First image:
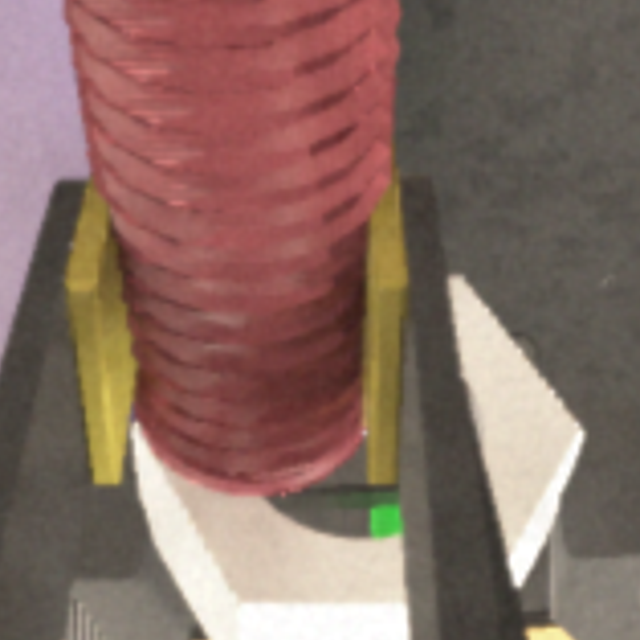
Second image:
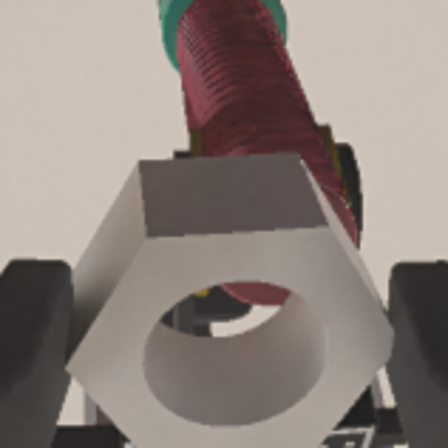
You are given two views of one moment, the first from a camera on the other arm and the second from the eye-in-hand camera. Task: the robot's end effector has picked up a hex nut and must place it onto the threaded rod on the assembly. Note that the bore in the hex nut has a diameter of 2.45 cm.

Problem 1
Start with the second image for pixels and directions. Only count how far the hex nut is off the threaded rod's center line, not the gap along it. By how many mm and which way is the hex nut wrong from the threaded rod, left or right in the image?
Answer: 10.2 mm left

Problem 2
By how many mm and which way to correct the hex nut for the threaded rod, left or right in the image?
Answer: 10.2 mm right

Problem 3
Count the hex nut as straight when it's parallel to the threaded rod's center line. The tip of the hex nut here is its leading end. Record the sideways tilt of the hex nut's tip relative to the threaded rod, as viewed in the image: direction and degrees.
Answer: Left, 2°

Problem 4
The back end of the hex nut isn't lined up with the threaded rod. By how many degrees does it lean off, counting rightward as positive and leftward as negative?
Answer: +2°
